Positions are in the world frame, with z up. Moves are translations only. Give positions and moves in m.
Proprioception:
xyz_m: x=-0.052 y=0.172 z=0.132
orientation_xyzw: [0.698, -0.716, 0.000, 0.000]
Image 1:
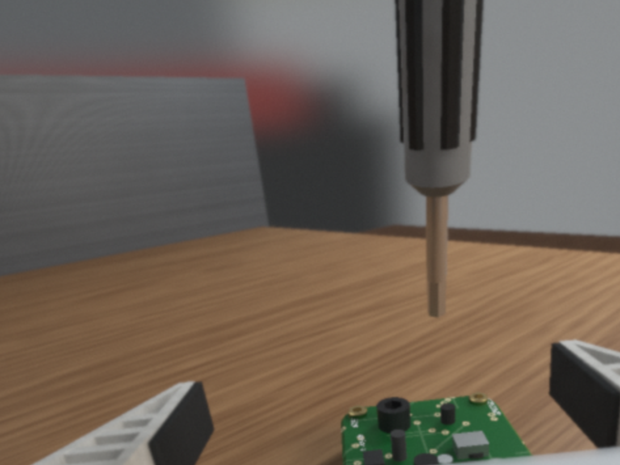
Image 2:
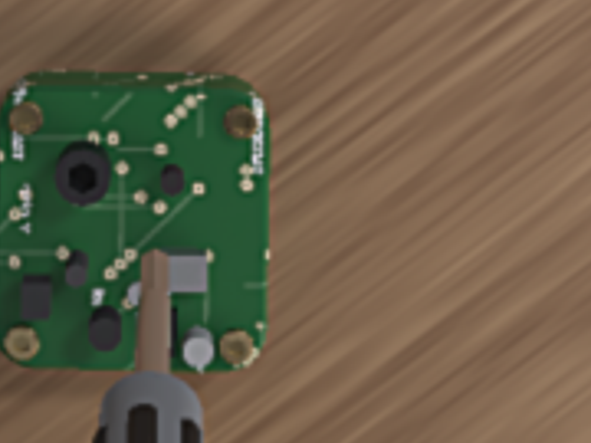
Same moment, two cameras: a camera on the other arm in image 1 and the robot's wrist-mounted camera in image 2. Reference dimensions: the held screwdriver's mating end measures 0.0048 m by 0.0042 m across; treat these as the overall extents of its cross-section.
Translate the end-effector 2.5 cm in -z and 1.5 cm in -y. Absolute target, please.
x=-0.052 y=0.157 z=0.107
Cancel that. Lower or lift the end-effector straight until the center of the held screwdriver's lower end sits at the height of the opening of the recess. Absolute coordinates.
x=-0.052 y=0.172 z=0.105
